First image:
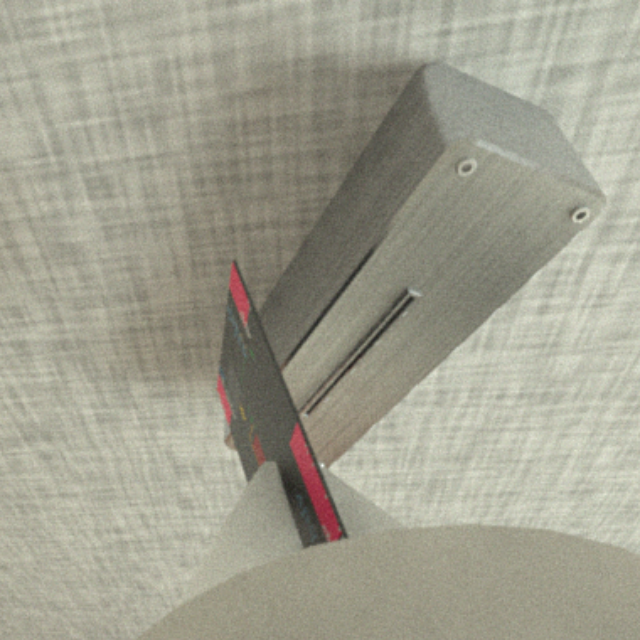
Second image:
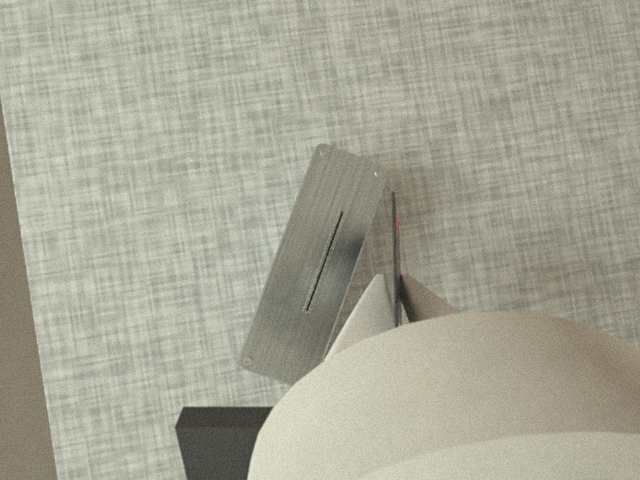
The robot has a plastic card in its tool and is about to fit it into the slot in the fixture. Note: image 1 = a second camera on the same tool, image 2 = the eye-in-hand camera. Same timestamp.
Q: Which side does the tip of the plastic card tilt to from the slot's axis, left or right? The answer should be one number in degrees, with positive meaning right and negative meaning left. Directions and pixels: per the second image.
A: 17
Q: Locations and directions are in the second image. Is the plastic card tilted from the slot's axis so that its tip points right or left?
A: Right
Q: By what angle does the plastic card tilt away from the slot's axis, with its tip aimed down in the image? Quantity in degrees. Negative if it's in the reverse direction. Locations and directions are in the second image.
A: 6
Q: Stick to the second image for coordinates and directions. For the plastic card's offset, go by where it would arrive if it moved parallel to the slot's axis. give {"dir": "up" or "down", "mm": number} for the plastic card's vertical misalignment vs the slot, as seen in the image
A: {"dir": "down", "mm": 13.7}
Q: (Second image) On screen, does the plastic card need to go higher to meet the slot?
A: Yes
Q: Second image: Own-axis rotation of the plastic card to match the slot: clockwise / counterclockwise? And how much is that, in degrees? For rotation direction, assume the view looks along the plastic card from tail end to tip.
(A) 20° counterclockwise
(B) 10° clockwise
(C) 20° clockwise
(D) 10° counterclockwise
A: C
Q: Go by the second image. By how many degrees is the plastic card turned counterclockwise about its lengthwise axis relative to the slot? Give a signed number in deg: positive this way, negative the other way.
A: 20
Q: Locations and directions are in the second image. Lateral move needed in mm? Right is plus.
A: -38.2 mm
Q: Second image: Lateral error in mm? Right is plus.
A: 38.2 mm
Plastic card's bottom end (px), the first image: (224, 333)
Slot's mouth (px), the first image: (353, 363)
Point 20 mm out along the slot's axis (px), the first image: (362, 417)
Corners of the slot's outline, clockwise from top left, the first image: (407, 299), (411, 301), (309, 414), (306, 413)
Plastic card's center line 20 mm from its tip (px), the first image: (246, 392)
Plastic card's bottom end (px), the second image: (400, 287)
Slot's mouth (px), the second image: (325, 260)
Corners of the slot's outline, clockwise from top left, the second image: (340, 212), (343, 213), (309, 308), (306, 307)
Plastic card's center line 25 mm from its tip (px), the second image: (399, 286)
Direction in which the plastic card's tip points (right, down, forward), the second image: [0.23, 0.14, 0.96]
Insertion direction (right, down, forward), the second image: [-0.06, 0.04, 1.00]
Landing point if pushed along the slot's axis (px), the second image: (398, 286)
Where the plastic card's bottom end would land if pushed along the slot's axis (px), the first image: (224, 323)
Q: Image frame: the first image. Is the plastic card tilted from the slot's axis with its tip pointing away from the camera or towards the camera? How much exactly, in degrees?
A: 10° towards
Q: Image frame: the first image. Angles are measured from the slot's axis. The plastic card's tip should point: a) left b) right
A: b
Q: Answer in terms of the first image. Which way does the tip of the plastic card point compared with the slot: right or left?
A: Left
